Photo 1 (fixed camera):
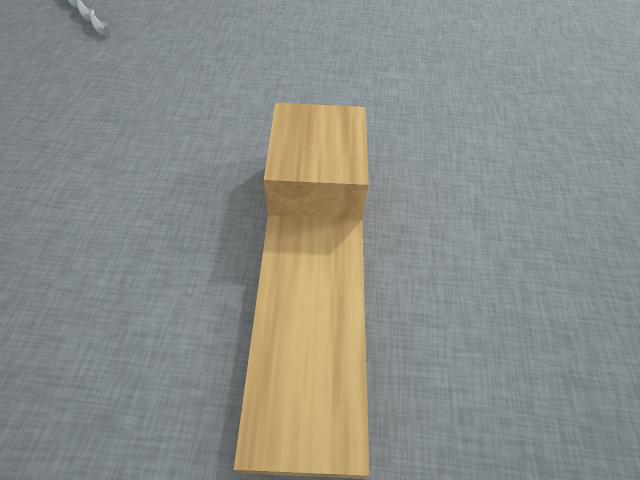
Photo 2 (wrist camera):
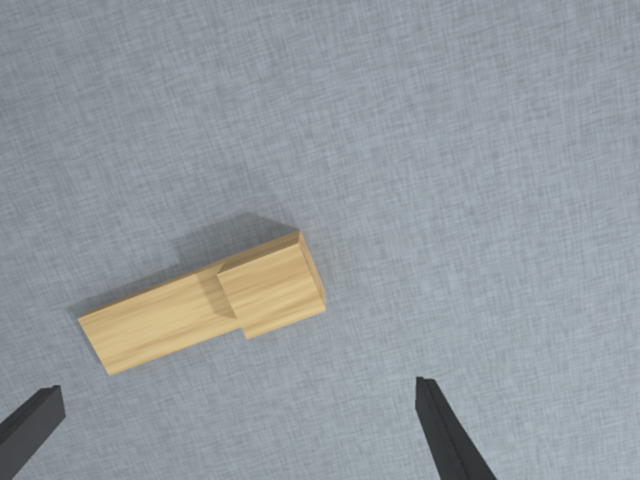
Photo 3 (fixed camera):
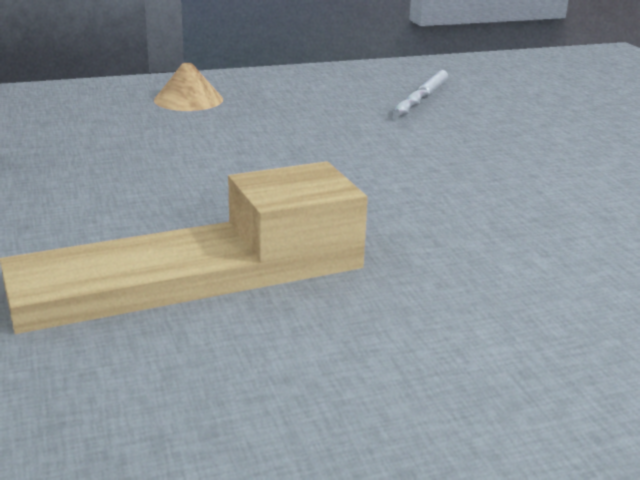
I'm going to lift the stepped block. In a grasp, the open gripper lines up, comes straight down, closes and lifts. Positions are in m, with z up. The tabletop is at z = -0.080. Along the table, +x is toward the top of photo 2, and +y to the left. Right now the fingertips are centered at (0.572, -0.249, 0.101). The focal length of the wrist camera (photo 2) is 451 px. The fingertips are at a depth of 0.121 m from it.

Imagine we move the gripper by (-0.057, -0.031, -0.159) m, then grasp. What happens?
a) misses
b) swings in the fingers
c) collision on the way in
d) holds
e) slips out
c
